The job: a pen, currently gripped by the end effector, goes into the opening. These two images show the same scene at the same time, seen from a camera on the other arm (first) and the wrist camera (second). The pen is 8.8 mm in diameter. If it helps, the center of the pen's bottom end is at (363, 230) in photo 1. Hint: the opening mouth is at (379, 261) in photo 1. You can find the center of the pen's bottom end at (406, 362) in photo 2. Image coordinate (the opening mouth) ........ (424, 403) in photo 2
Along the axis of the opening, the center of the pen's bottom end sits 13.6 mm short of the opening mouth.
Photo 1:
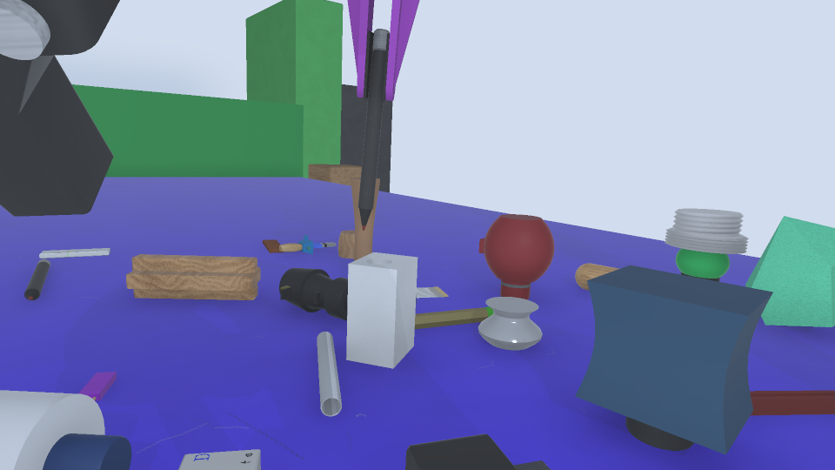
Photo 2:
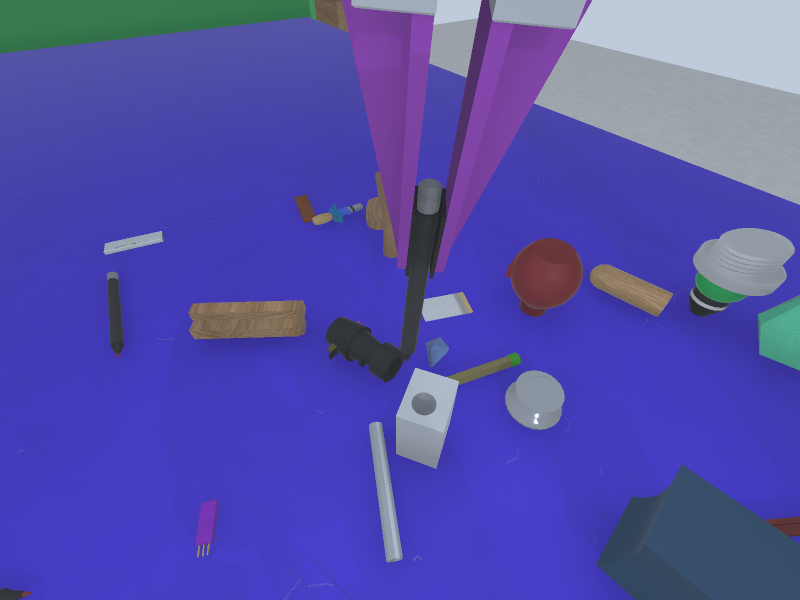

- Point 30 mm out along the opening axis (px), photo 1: (380, 207)
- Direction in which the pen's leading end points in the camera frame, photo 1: [-0.11, 0.98, 0.15]
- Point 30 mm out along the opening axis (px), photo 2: (426, 375)
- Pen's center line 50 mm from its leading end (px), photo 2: (414, 301)
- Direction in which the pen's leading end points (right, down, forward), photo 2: [-0.07, 0.69, 0.72]
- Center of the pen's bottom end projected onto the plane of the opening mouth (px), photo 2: (405, 374)
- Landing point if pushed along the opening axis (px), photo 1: (362, 253)
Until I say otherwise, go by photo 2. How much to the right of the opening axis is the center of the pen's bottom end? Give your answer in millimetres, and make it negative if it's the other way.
-11.8
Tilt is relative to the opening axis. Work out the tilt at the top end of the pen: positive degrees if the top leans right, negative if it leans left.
+4°
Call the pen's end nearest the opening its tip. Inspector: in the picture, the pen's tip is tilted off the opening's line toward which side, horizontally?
Left
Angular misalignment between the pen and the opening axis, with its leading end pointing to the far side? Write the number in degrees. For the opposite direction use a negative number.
-1
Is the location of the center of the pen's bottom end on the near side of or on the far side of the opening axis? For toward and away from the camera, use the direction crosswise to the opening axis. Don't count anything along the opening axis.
Far side
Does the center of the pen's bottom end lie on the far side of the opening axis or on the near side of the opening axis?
Far side
